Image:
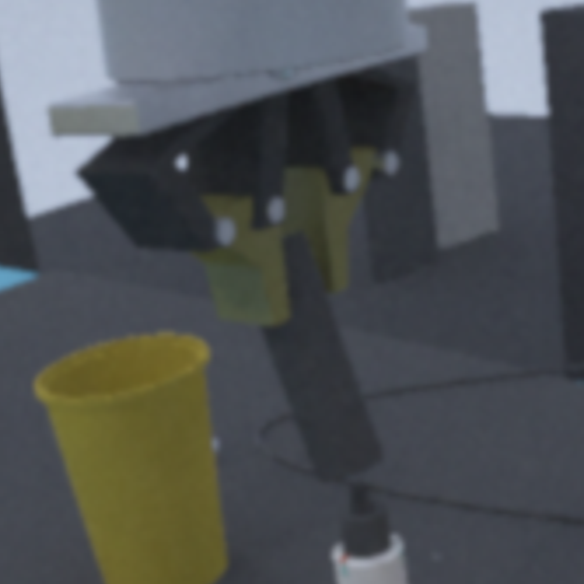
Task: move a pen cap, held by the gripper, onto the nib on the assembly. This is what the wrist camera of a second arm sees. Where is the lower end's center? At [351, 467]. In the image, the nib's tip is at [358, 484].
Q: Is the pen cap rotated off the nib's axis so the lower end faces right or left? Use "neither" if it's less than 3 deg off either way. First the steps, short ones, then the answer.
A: Lower end at [351, 467]
30 mm back along its center line: [301, 334]
If it were straight, that would be at [332, 333]
The difference has a component of 30.5 px left
At about 4.94 px/mm, that's 30.5 / 4.94 = 6.2 mm
Its top leans asin(6.2 / 30) = 12° that way, so its lower end points right
So: right
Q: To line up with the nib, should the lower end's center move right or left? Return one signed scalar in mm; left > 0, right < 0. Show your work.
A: Lower end at [351, 467], nib at [358, 484]
Gap along the axis ≈ 5.6 mm
Pushed straight on, it lands at [354, 491]
Its miss has a component of 5.2 px left
Scale that way ≈ 4.69 px/mm
Offset = 5.2 / 4.69 = 1.1 mm
So: -1.1
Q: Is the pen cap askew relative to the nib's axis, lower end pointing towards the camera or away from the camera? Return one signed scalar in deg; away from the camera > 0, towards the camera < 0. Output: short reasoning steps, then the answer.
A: If it were straight, the pen cap would be seen about 66° from end-on
It's seen about 78° from end-on
Its top leans 78 - 66 = 12° away from the camera, so its lower end points towards the camera
So: -12
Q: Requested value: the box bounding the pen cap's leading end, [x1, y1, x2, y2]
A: [317, 453, 385, 482]
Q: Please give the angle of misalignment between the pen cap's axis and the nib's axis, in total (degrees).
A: 16 deg
